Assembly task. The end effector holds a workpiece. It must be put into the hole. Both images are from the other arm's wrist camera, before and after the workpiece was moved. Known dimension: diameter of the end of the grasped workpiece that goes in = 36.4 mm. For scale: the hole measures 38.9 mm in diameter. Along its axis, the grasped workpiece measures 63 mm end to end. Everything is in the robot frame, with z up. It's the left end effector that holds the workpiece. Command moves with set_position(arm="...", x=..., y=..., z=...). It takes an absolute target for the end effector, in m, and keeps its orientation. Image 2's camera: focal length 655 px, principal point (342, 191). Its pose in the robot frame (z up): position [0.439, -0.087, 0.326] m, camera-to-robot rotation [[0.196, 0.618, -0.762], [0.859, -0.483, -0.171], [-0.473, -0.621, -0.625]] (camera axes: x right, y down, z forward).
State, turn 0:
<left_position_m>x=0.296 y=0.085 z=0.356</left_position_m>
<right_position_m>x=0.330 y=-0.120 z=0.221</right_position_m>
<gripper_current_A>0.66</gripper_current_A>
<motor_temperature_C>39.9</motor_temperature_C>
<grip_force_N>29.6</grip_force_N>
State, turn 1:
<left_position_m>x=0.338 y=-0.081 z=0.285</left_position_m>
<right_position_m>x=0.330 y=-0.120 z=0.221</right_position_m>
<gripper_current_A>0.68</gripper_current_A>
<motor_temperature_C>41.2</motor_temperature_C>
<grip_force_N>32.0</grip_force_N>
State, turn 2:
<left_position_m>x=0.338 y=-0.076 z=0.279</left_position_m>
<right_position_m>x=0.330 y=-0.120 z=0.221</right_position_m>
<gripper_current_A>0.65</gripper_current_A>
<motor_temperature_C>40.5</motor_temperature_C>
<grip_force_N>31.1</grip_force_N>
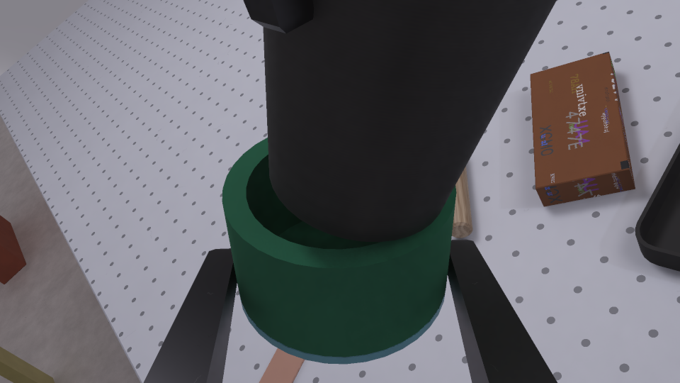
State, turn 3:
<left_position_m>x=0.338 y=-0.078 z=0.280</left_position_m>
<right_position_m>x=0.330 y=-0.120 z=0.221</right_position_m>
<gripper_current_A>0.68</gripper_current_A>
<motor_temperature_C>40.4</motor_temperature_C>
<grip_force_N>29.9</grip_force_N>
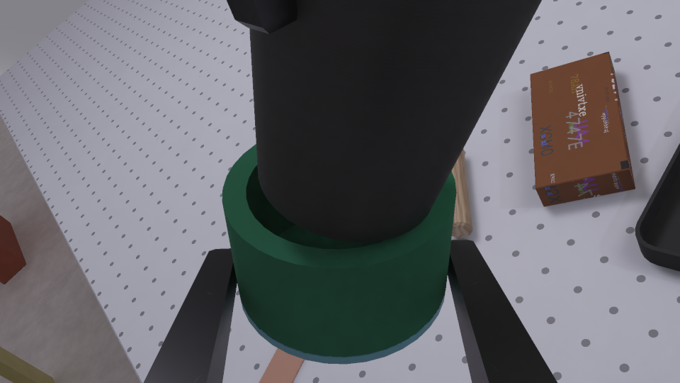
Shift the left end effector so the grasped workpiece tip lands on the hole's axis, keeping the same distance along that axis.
set_position(arm="left", x=0.336, y=-0.079, z=0.281)

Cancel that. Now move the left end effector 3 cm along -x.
set_position(arm="left", x=0.308, y=-0.078, z=0.280)
